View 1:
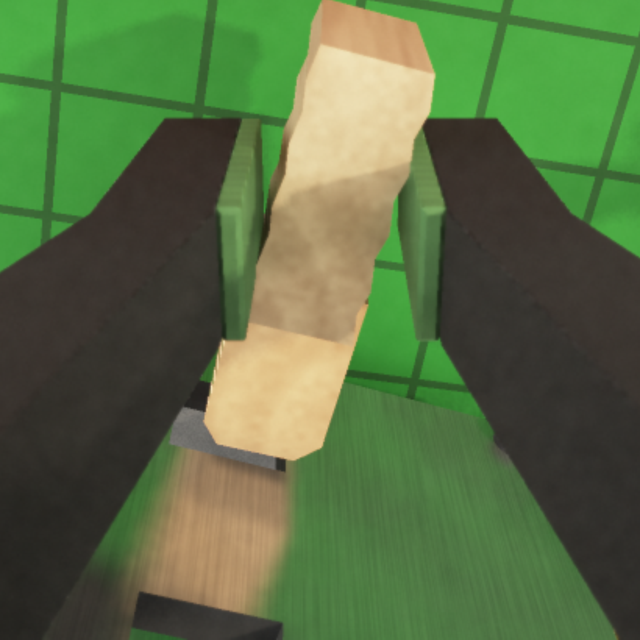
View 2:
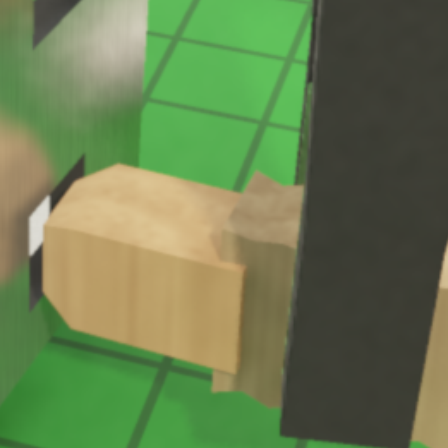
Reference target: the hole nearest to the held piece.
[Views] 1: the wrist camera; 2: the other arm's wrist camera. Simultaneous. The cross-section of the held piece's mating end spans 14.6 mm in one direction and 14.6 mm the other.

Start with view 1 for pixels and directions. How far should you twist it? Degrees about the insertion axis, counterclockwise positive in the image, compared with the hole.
+2
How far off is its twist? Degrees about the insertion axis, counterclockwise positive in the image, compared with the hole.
-2
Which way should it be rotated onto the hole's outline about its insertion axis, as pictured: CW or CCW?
CCW
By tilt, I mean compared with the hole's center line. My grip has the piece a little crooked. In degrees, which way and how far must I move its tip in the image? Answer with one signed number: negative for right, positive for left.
3°
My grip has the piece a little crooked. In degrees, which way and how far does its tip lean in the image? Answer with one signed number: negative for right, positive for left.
-3°
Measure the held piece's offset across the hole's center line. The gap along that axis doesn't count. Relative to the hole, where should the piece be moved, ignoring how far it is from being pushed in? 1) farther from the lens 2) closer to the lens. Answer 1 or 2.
1
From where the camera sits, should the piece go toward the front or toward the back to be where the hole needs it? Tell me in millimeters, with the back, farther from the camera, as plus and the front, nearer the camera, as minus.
+1.8 mm
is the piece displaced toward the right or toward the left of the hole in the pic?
toward the right
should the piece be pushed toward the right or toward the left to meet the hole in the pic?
toward the left
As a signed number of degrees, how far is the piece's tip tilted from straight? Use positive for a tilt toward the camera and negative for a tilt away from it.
-2°
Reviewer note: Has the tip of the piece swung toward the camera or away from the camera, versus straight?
The tip has swung 2° away from the camera.
